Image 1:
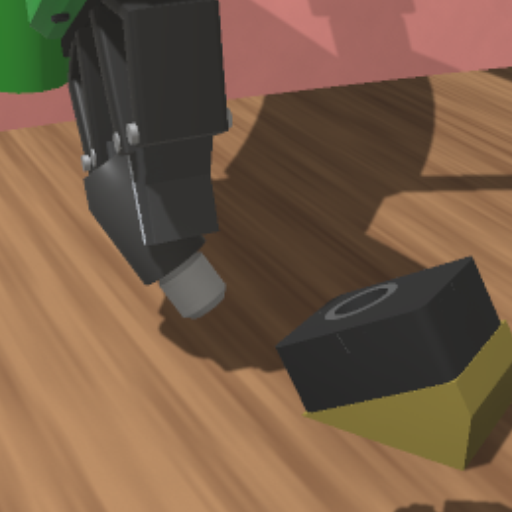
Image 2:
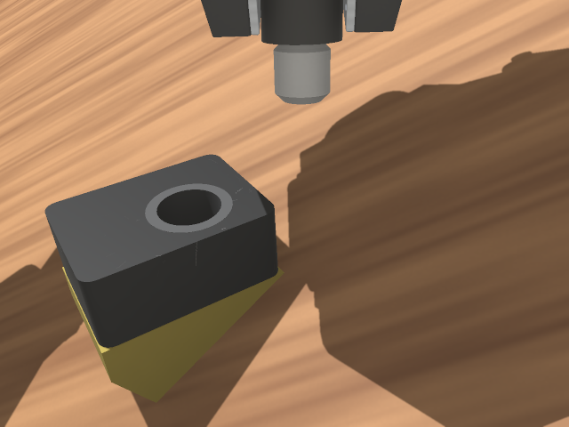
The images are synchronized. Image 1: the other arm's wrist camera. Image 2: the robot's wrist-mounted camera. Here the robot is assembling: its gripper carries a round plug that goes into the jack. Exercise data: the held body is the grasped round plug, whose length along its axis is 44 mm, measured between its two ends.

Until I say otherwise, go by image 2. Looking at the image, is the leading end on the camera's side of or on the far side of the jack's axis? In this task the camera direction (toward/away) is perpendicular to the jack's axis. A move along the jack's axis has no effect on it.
Far side
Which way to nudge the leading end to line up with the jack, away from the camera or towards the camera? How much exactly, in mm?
24.7 mm towards
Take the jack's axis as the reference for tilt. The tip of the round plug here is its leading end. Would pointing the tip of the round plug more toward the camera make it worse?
Yes
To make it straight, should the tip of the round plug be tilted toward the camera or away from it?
The tip should be tilted 11° away from the camera.
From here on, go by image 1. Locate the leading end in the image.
[208, 307]
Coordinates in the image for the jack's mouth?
[361, 301]
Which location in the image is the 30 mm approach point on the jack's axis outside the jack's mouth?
[308, 186]
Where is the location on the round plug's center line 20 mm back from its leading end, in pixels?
[160, 243]
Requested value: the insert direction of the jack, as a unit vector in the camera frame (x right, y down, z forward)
[0.41, 0.90, 0.15]
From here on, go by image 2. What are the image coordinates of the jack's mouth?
[189, 206]
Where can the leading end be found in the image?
[302, 100]
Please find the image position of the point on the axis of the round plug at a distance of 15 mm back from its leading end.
[301, 35]
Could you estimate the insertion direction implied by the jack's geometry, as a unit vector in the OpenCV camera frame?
[0.04, 0.82, 0.57]
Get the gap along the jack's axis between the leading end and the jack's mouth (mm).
11.9
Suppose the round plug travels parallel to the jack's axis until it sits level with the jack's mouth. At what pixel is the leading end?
[303, 143]
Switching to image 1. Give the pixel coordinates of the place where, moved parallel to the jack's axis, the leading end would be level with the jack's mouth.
[229, 349]
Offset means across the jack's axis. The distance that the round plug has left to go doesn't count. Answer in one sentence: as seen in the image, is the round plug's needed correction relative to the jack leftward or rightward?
Its needed correction is rightward.
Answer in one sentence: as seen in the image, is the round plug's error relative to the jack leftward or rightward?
Its error is leftward.
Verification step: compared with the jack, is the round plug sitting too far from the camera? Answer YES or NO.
YES
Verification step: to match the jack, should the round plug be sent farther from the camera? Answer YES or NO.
NO
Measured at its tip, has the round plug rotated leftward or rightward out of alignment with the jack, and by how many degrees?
Rightward, 11°
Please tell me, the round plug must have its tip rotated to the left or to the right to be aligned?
To the left.
